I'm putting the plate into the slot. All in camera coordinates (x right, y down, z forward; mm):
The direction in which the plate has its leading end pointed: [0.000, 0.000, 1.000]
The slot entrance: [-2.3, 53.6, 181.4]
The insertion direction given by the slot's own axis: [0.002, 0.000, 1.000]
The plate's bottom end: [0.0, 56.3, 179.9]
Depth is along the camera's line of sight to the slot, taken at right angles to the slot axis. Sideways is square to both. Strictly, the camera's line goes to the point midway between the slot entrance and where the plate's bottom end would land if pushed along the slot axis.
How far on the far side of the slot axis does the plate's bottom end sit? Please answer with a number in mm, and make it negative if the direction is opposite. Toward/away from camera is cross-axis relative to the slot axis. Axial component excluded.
2.6

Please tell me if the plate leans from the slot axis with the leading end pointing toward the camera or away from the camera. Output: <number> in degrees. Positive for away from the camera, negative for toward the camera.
0

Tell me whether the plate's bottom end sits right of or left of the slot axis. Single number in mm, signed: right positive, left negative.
2.4
